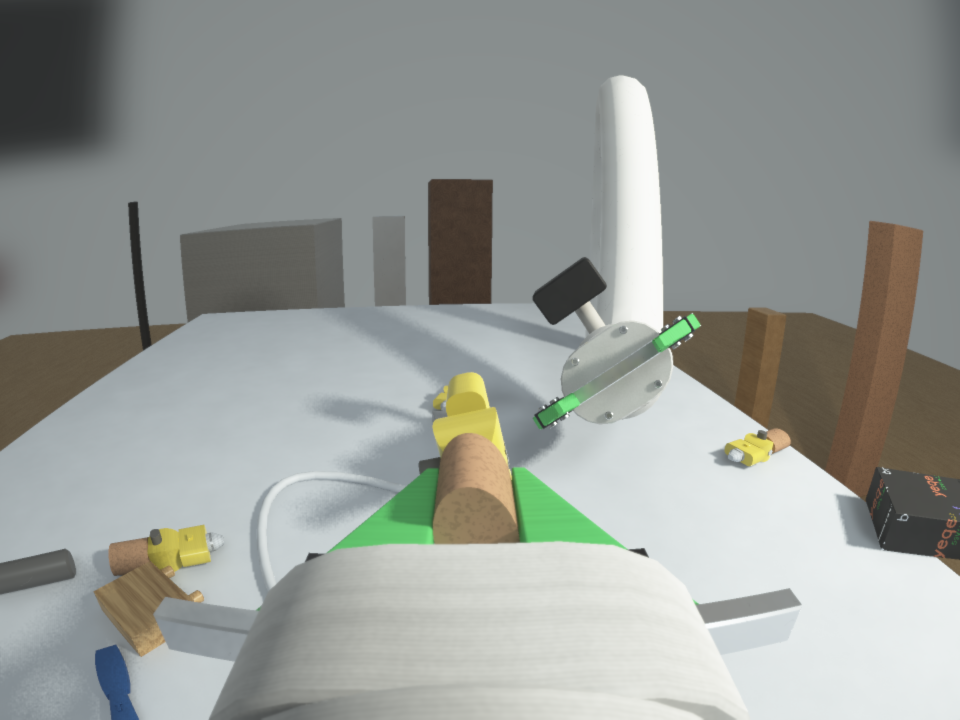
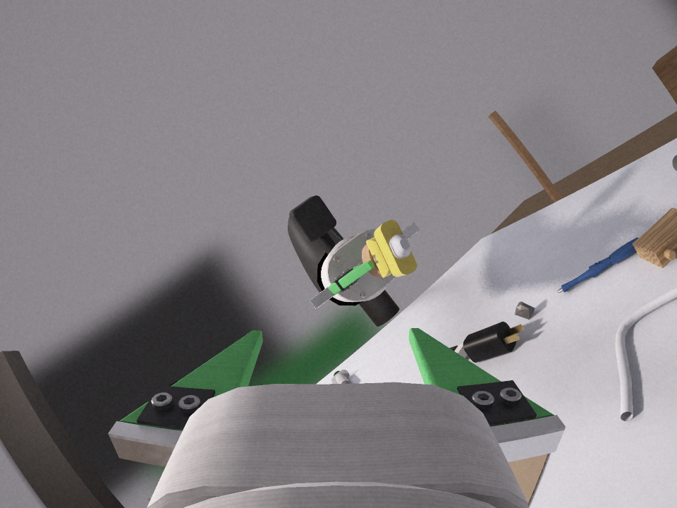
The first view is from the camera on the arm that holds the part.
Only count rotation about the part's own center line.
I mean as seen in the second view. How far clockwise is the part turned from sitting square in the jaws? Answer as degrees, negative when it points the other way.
12
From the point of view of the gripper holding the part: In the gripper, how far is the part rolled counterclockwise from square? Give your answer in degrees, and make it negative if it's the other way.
12
